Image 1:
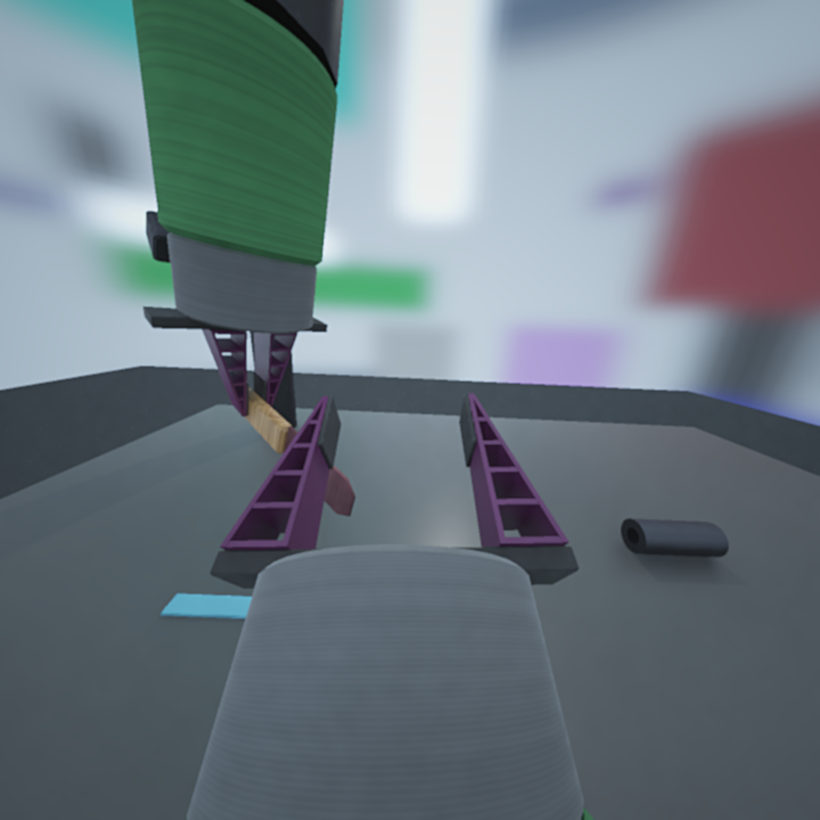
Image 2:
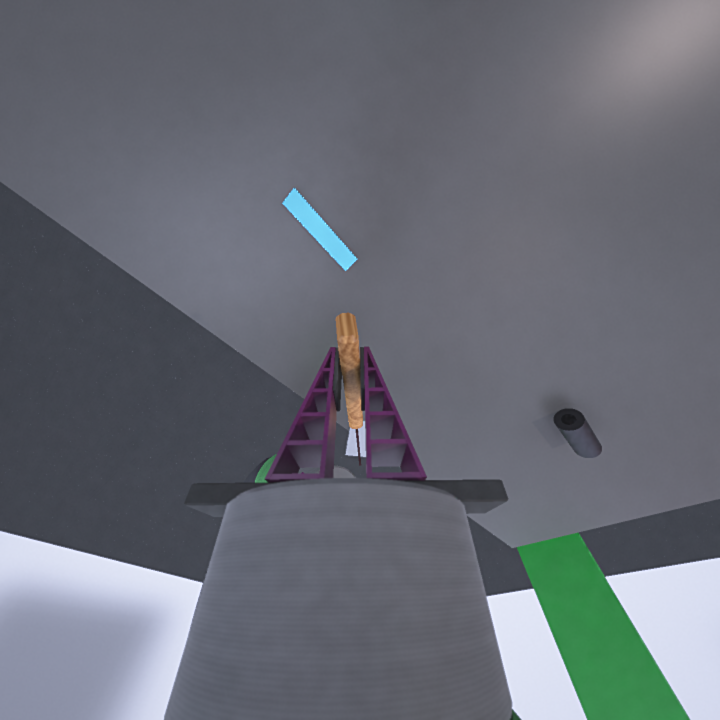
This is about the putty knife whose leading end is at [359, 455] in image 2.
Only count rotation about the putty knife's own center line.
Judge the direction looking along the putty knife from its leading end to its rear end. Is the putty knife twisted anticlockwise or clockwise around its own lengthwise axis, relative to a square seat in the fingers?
clockwise
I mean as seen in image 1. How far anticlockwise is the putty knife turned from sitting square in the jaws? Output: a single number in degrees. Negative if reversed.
-6
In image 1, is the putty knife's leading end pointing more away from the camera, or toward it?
toward
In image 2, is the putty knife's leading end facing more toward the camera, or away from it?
away
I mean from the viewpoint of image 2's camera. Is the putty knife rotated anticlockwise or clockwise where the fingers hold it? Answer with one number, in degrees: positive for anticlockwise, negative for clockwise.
6
